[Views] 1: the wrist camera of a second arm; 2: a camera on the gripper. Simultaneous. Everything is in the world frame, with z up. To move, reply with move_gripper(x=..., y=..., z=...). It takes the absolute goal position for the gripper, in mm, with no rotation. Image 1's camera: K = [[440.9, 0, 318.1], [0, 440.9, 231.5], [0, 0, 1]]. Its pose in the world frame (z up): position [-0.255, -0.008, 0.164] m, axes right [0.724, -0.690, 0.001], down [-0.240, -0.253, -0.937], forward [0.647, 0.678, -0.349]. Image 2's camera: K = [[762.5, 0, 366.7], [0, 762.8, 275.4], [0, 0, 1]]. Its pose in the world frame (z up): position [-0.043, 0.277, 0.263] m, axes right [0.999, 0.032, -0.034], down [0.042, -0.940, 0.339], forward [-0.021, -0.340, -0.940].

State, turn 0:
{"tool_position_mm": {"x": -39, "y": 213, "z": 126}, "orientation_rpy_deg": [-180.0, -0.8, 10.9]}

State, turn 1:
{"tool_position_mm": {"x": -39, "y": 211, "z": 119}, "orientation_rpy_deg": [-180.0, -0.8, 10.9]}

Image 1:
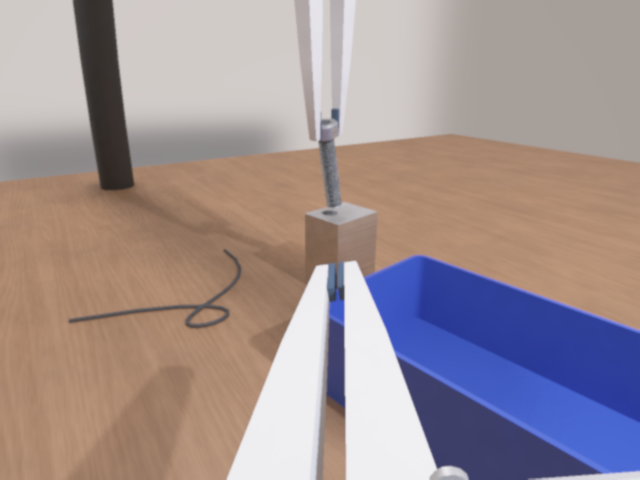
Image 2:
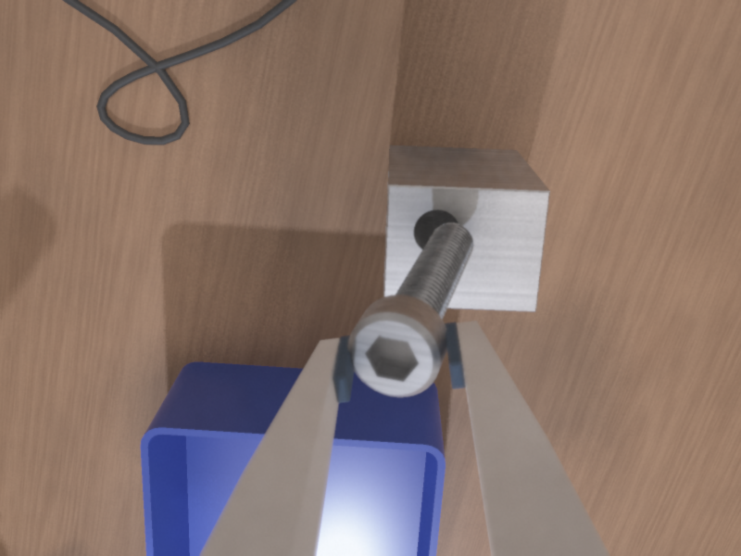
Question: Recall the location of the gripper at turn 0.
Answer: {"x": -39, "y": 213, "z": 126}

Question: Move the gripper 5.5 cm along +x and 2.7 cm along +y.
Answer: move_gripper(x=16, y=238, z=119)
